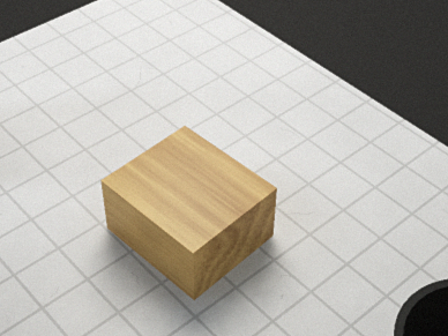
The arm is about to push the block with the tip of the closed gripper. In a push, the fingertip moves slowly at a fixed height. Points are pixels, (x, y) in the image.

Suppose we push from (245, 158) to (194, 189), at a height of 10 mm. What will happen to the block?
It slides, and turns counterclockwise by about 10° (seen from above).
